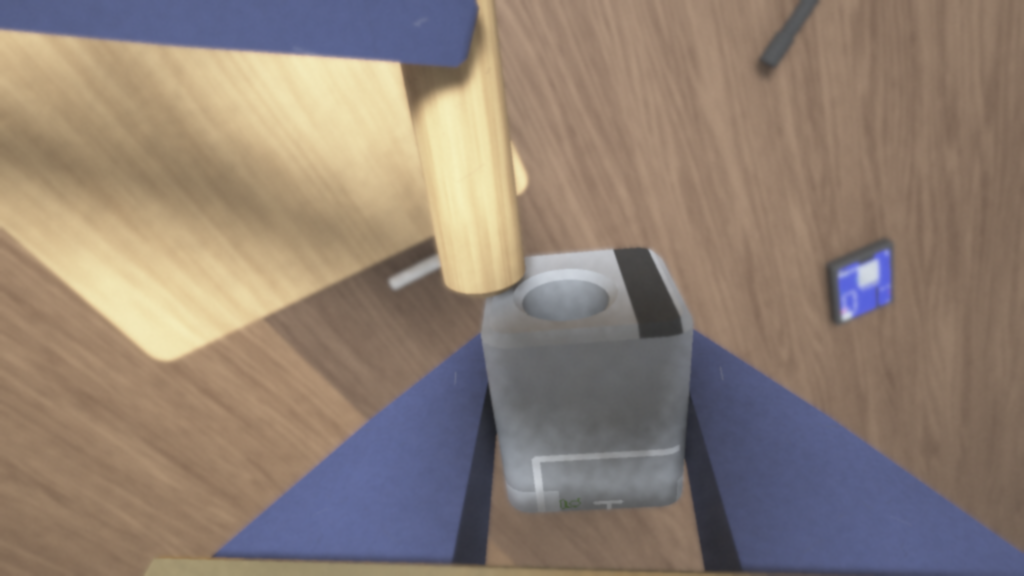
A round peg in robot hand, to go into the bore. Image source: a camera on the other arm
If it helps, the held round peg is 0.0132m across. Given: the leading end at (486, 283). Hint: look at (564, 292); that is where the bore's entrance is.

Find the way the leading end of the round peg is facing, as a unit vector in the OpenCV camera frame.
[0.11, 0.87, 0.48]
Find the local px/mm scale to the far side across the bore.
3.2
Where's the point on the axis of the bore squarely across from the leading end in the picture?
(564, 287)
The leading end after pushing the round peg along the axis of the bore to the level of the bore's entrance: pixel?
(486, 288)
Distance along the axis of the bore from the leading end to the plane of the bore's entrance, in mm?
1.0 mm
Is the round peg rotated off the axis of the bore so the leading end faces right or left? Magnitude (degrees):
0°
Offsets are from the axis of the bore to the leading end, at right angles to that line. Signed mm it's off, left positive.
12.1 mm
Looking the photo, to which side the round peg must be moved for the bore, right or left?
Right
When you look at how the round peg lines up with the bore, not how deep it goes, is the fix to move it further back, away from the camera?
No
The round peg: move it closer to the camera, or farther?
Closer
